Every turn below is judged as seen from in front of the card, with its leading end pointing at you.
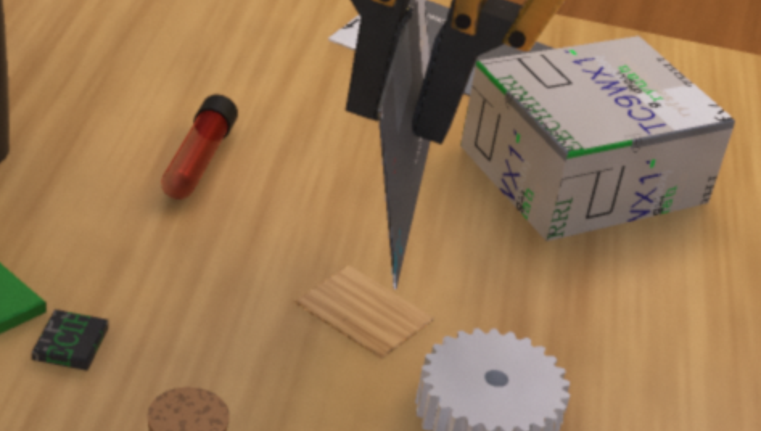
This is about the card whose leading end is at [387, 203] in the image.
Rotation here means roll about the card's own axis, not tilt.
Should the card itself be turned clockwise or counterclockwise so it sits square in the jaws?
clockwise
